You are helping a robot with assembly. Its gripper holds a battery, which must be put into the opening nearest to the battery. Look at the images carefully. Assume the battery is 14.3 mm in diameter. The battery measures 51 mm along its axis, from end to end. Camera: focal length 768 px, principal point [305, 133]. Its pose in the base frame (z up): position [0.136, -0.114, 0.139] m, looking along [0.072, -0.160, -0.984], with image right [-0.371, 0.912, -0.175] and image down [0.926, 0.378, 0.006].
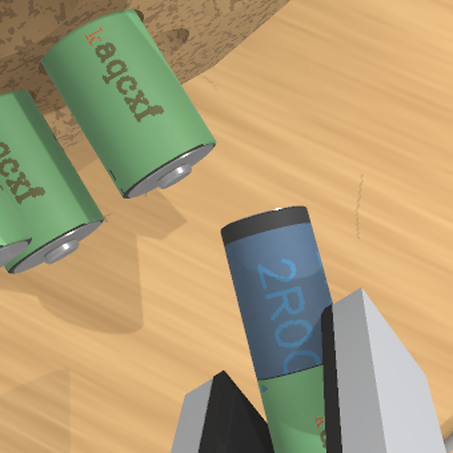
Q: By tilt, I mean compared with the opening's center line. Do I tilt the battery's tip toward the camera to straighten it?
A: Yes.
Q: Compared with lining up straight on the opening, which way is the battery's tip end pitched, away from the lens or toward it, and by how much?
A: Away from the lens, 5.5°
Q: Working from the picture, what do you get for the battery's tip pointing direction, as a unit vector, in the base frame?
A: [-0.76, -0.63, -0.17]
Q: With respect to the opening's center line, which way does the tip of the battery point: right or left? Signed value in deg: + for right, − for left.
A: 17.3
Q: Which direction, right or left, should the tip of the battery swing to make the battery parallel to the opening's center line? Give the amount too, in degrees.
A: 17.3 deg left
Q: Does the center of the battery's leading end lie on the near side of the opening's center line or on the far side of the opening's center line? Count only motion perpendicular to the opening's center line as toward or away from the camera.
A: far side
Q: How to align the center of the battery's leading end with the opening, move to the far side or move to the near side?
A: near side
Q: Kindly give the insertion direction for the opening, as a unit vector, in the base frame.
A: [-0.57, -0.82, 0.00]
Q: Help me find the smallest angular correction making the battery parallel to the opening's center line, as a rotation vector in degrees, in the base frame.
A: [-8, 6, 15]
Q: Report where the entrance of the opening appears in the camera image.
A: [146, 56]
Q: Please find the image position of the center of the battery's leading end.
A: [263, 217]
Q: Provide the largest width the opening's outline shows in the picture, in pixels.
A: 99
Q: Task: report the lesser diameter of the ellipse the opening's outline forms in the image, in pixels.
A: 28
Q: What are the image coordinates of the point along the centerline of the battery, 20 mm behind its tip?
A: [295, 342]
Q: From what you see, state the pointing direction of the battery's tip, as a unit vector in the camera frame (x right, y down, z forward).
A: [-0.26, -0.94, 0.21]
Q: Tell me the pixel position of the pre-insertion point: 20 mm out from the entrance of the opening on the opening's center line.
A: [212, 161]
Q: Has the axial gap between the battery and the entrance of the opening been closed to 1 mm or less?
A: no
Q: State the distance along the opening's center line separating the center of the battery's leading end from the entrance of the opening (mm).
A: 32
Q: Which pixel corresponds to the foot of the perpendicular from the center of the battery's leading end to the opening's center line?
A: [251, 224]
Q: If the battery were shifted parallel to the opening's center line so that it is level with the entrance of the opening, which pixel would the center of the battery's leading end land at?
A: [160, 53]
